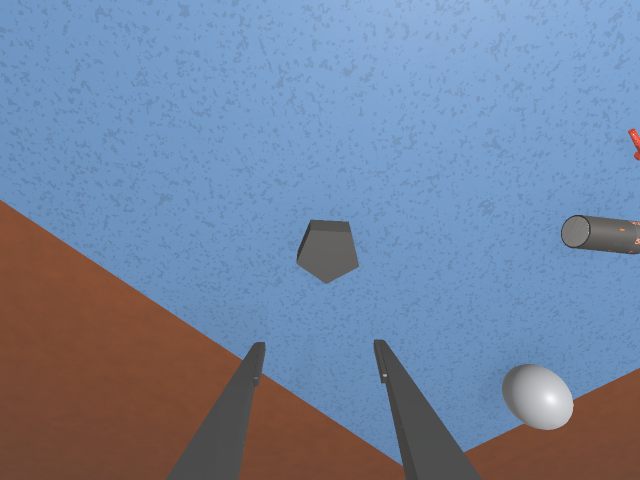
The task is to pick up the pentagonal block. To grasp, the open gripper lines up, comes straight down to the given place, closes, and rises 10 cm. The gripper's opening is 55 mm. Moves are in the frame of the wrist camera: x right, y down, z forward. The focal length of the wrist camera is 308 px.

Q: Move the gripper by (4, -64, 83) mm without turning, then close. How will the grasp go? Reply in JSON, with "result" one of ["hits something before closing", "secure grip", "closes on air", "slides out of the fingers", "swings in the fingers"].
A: {"result": "secure grip"}

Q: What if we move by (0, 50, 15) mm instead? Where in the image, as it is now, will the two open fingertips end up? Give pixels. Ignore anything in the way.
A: (270, 425) and (368, 423)

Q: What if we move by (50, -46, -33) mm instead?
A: (375, 259) and (511, 256)

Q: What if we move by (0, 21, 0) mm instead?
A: (265, 387) and (373, 384)

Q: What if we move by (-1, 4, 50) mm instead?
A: (277, 326) and (359, 324)

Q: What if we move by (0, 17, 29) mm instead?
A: (274, 357) and (365, 355)

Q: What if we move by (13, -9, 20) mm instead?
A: (293, 317) and (389, 315)

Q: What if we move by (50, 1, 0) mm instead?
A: (363, 346) and (471, 344)

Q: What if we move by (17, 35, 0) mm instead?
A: (299, 414) and (407, 412)
